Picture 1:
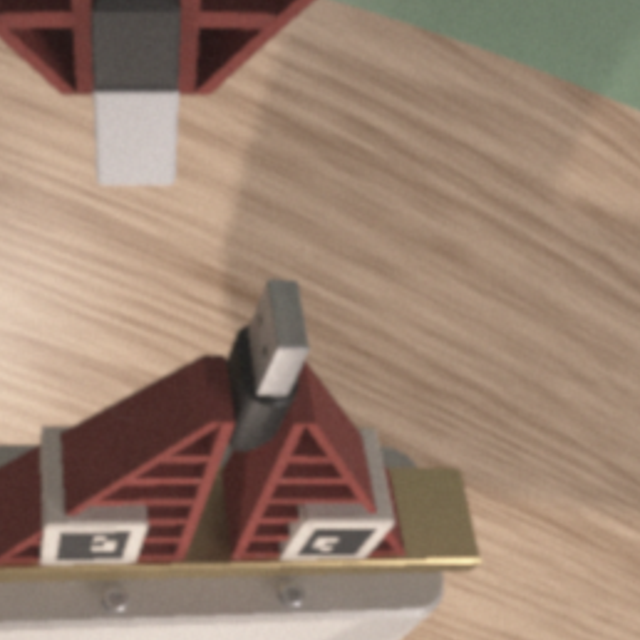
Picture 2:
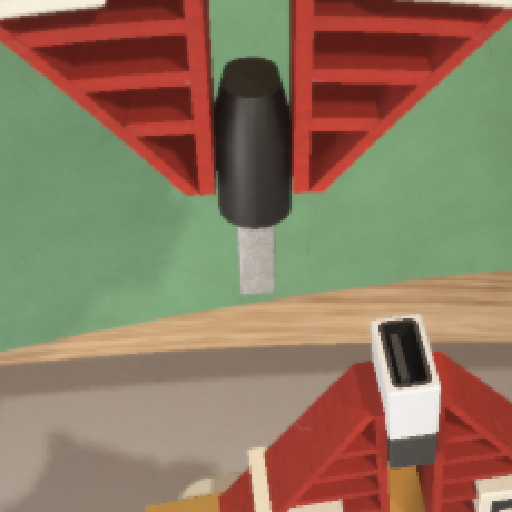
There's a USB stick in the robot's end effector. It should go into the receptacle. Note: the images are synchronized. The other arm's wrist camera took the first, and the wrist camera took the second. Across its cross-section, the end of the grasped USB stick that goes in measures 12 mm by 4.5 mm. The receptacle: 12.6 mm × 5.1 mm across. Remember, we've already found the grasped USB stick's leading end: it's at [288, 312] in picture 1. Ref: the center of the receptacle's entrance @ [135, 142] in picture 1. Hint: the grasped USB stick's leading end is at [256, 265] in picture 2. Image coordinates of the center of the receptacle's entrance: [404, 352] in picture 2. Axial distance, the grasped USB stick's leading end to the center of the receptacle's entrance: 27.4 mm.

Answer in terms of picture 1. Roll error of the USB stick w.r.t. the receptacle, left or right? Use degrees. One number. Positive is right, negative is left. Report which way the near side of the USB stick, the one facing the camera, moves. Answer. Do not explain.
4

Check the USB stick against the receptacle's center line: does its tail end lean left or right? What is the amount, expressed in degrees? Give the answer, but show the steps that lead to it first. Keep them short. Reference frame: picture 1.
Tip at [288, 312]
20 mm back along its center line: [254, 390]
If it were straight, that would be at [272, 400]
The difference has a component of 18.7 px left
At about 6.56 px/mm, that's 18.7 / 6.56 = 2.9 mm
Its tail end leans asin(2.9 / 20) = 8° that way, so its tip points right
Answer: Left, 8 degrees

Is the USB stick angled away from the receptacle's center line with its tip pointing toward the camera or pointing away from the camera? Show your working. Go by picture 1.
Tip at [288, 312]
20 mm back along its center line: [254, 390]
If it were straight, that would be at [272, 400]
The difference has a component of 7.1 px away from the camera
At about 5.19 px/mm, that's 7.1 / 5.19 = 1.4 mm
Its tail end leans asin(1.4 / 20) = 4° that way, so its tip points toward the camera
Answer: Toward

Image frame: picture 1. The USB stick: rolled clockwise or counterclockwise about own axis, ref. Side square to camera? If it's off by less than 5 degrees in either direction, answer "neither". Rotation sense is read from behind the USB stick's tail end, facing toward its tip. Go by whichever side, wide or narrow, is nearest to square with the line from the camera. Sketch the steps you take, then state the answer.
Across its tip, its midline runs from [272, 311] to [304, 313]
Square to the camera, that would run from [273, 306] to [303, 319]
So it's rolled about 26° clockwise
Answer: Clockwise
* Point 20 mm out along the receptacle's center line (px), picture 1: [135, 260]
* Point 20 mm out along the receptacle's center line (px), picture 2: [403, 268]
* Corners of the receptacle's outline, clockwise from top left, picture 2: [382, 325], [412, 321], [428, 380], [396, 384]
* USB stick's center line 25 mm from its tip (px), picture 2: [252, 111]
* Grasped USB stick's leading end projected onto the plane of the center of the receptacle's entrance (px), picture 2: [280, 382]
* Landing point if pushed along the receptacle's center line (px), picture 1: [316, 158]
